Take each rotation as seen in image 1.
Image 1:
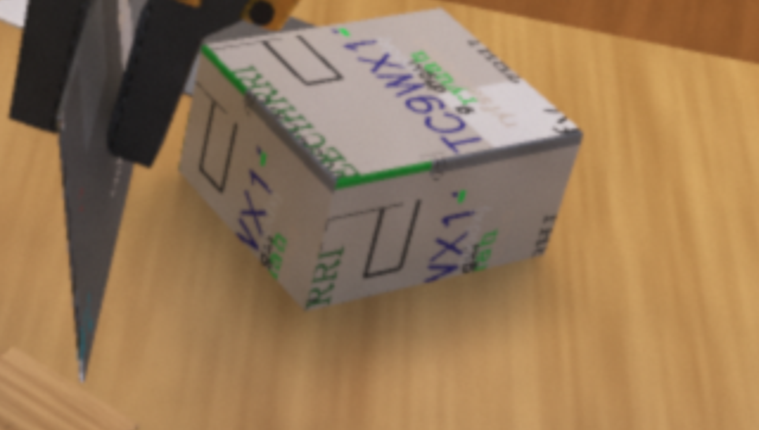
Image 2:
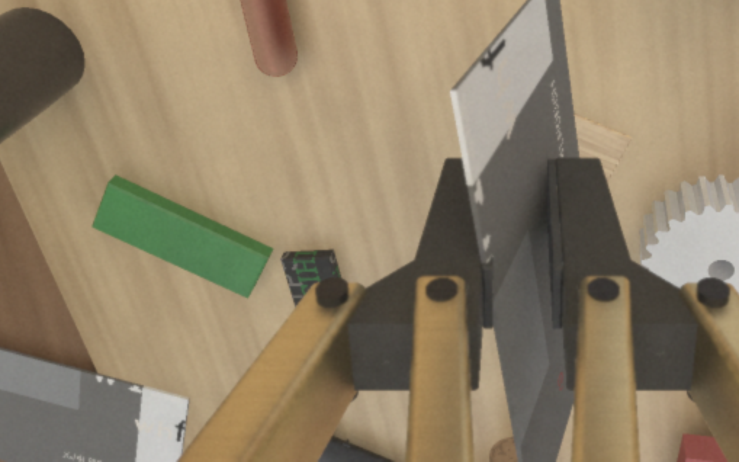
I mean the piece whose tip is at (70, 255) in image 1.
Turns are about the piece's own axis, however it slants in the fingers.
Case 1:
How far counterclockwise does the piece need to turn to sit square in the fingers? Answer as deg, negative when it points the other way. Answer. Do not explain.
-17
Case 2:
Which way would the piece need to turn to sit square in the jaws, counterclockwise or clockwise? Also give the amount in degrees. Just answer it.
clockwise, 17°
